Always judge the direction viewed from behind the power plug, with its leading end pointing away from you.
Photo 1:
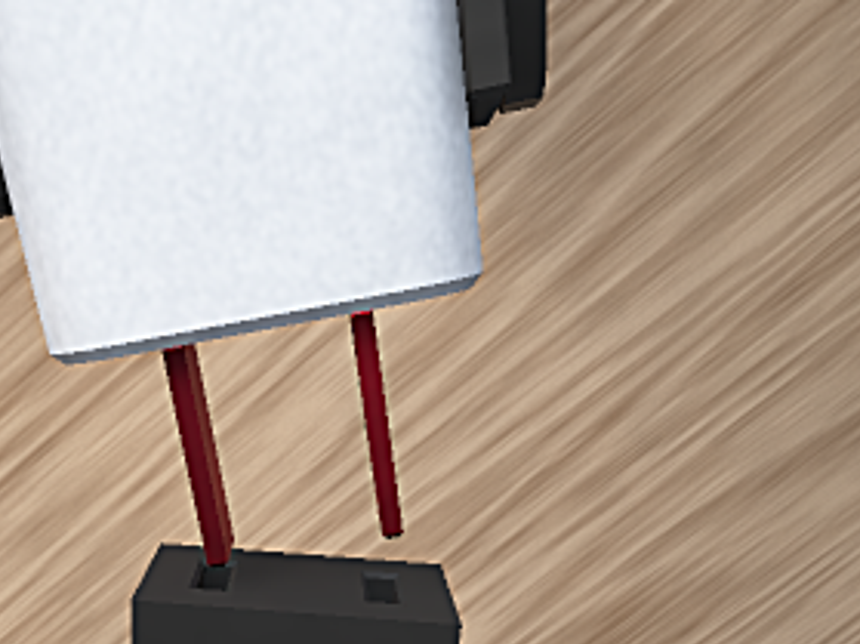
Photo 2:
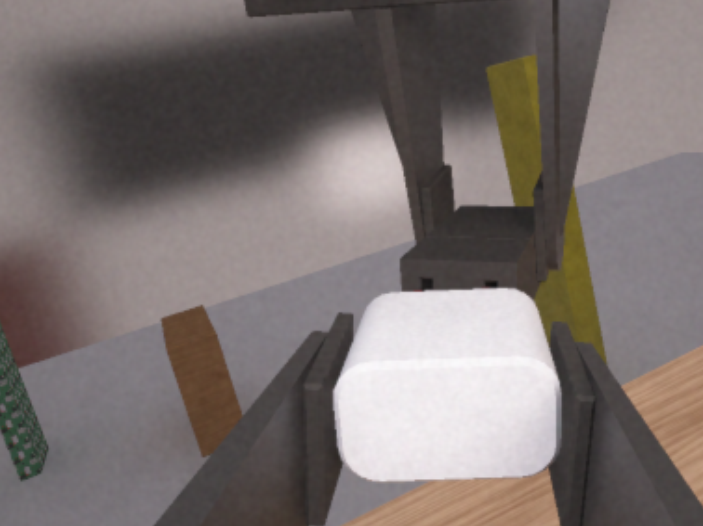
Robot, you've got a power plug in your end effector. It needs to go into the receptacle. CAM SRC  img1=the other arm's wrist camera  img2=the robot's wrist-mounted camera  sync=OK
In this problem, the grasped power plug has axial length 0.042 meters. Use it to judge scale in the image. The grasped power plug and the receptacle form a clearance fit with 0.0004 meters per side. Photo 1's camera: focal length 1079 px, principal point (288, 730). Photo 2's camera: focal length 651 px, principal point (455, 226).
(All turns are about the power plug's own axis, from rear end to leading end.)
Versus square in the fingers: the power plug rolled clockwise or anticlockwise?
anticlockwise

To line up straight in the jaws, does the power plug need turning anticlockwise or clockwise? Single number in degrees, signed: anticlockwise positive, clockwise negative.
-5

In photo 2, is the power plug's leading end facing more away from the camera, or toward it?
away
